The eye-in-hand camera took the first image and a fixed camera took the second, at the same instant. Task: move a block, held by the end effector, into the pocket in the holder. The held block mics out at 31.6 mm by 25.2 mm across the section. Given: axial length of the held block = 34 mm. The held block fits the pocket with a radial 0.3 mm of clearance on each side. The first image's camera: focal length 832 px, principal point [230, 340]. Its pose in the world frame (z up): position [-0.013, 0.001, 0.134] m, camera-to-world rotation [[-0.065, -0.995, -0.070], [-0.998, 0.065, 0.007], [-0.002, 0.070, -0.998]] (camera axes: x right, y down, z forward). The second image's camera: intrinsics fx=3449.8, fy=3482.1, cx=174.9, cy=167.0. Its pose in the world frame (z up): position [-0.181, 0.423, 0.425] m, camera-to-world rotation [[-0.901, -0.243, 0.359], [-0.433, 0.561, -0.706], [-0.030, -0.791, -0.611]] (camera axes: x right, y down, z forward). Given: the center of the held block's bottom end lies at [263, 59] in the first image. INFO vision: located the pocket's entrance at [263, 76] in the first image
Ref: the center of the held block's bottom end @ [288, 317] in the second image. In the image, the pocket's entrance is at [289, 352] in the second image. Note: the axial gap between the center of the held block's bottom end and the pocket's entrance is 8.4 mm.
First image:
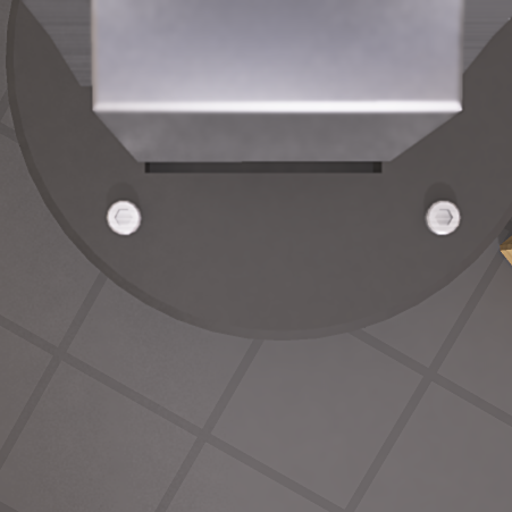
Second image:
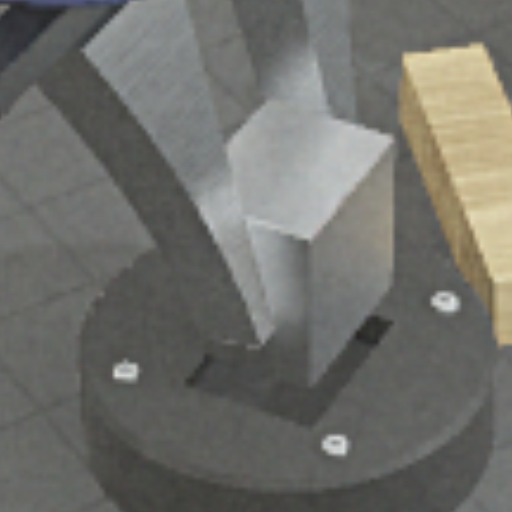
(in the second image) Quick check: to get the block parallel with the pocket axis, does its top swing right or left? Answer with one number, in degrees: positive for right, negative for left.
0
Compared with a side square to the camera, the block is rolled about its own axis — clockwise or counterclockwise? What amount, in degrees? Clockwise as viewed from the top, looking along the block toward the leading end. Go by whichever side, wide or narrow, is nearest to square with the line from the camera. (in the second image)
clockwise, 28°
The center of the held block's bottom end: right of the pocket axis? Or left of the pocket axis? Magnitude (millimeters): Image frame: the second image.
0 mm
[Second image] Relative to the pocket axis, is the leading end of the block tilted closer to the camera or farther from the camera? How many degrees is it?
0°
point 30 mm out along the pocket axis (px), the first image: [274, 1]
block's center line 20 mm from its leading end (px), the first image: [270, 9]
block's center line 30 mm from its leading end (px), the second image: [288, 183]
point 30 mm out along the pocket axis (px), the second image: [288, 220]
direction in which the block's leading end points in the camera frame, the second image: [0.02, 0.79, 0.62]
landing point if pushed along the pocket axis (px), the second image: [289, 353]
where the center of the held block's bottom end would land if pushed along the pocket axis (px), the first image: [261, 76]
